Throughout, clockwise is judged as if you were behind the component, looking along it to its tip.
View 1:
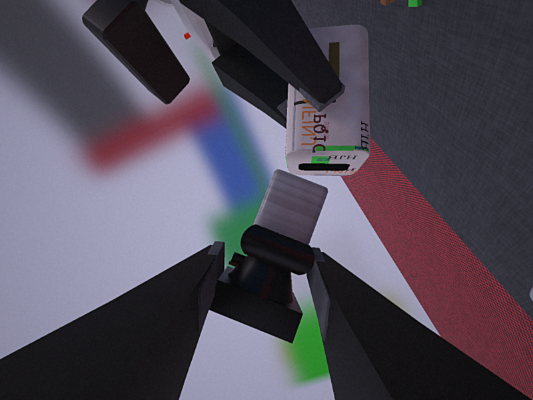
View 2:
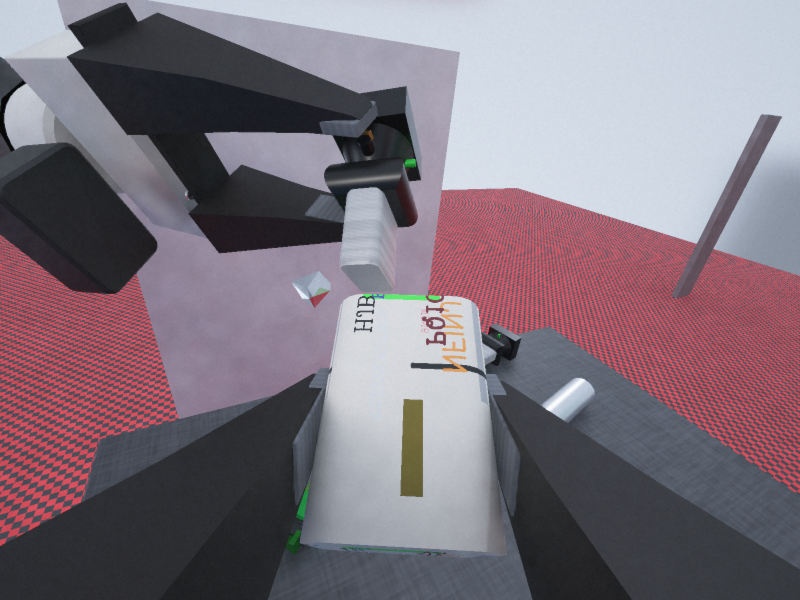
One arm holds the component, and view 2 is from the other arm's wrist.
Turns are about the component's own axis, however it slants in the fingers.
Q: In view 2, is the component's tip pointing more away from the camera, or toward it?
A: Toward
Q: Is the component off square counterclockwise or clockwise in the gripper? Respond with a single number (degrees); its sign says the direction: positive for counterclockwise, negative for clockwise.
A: -2
